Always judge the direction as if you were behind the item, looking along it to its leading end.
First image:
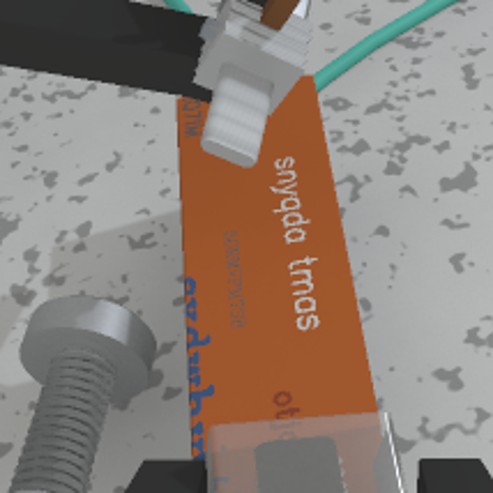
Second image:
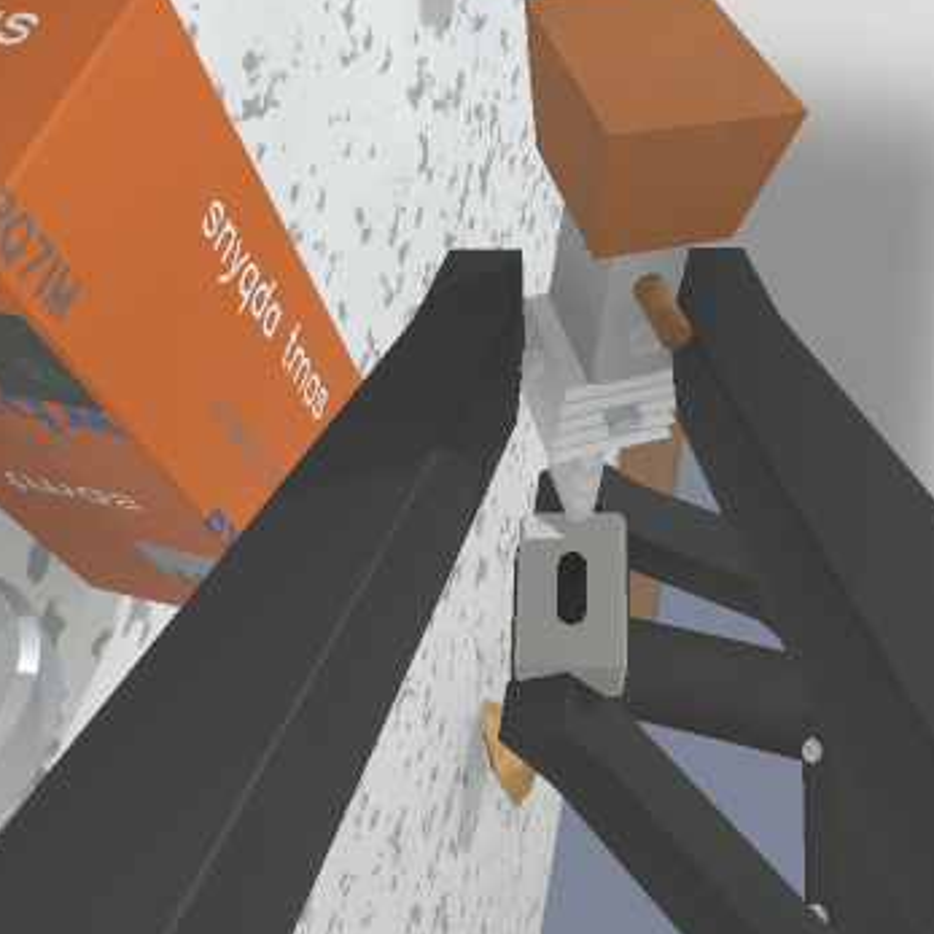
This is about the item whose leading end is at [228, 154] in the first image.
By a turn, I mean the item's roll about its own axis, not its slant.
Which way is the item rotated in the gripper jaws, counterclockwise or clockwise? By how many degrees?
21° counterclockwise
